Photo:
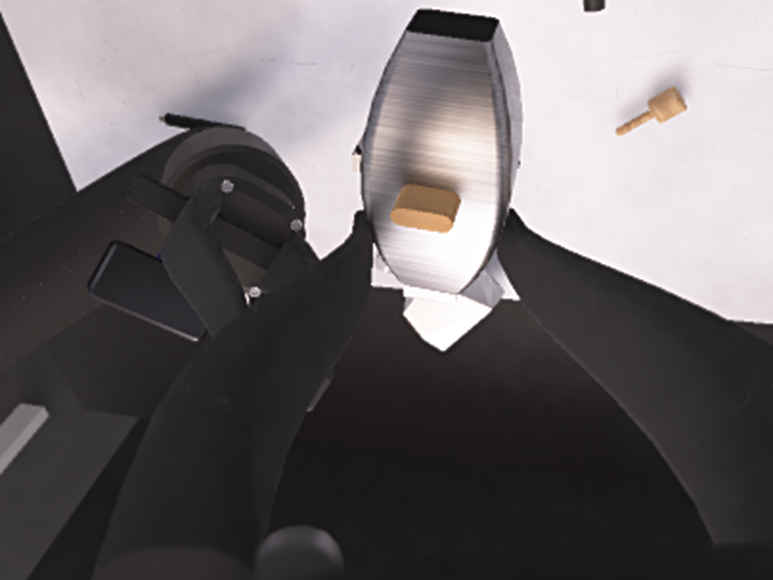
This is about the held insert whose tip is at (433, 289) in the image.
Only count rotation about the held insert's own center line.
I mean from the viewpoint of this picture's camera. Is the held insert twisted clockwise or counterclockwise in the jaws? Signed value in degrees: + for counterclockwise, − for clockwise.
-16
